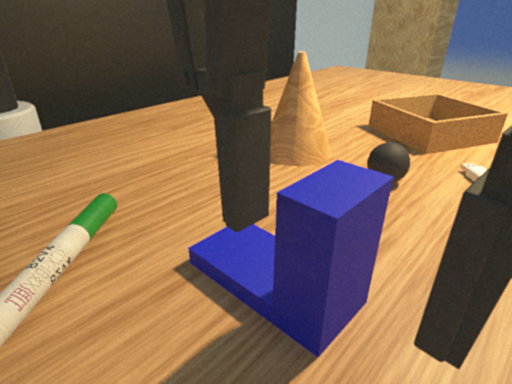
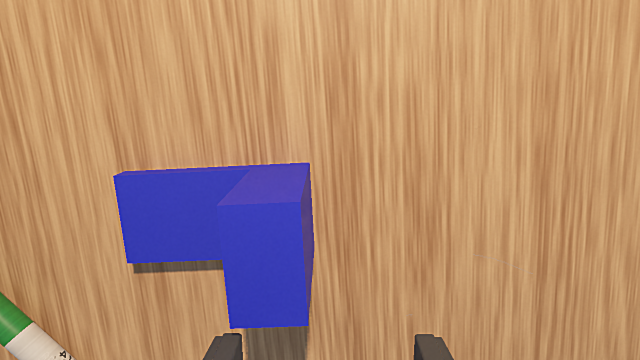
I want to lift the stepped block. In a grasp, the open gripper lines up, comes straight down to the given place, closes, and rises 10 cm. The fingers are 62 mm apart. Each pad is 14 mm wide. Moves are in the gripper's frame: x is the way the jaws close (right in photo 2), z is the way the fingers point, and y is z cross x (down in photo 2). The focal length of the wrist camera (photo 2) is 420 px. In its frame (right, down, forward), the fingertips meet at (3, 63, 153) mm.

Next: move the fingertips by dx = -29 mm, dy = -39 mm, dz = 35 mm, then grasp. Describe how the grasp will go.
It's held firmly, and lifts cleanly.

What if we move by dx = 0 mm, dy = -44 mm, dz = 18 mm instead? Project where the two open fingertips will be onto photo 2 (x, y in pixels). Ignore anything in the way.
(247, 223) and (409, 223)

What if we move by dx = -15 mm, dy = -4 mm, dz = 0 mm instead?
(202, 343) and (372, 344)

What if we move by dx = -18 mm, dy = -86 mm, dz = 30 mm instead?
(202, 110) and (361, 109)

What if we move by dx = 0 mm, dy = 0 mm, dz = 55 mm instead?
(264, 284) and (391, 284)

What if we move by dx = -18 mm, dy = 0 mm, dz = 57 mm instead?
(229, 281) and (353, 282)

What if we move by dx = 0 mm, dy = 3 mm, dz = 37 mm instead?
(259, 309) and (396, 309)

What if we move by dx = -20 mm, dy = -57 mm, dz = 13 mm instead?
(187, 193) and (356, 193)
